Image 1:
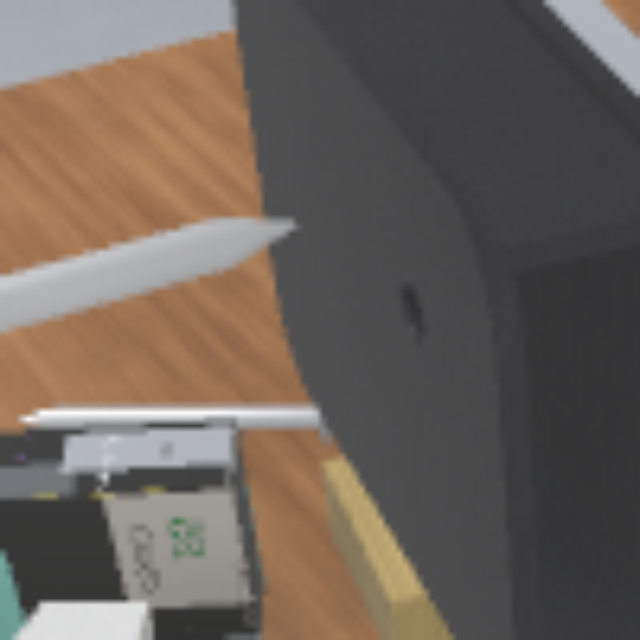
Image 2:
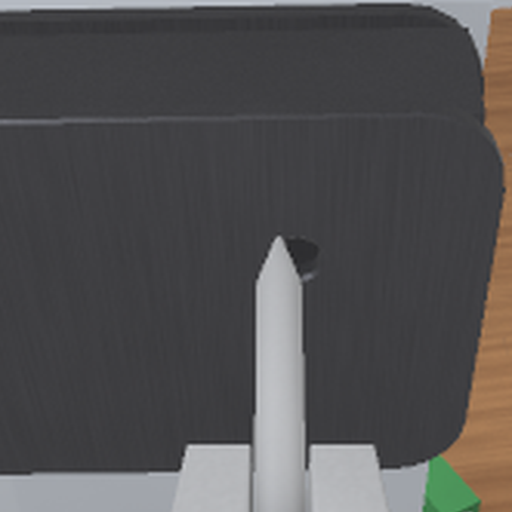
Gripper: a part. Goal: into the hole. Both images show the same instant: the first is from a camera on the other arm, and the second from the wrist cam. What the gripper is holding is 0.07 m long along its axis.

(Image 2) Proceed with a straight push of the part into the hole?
Not yet. Swing the part's rear end 4° to the near side, pivoting on its tip. Shift the part 2.4 mm right and 13.2 mm to the far side. Then guide it straight in.
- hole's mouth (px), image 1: (413, 313)
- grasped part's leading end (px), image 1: (295, 223)
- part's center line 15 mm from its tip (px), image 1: (161, 260)
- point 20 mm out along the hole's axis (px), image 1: (244, 353)
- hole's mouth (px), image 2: (297, 260)
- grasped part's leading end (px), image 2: (278, 238)
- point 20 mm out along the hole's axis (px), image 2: (298, 360)
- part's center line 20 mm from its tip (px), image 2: (279, 359)
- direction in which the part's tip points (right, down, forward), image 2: [-0.01, -0.82, 0.57]
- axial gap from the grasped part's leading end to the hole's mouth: 11.6 mm
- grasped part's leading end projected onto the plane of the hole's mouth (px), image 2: (278, 182)
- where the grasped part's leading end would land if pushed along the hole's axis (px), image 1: (396, 202)

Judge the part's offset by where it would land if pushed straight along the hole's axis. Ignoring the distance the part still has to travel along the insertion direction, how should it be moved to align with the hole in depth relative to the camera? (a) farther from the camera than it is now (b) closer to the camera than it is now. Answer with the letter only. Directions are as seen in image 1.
a

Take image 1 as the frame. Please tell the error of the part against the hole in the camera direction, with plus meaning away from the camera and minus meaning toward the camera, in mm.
-4.9 mm
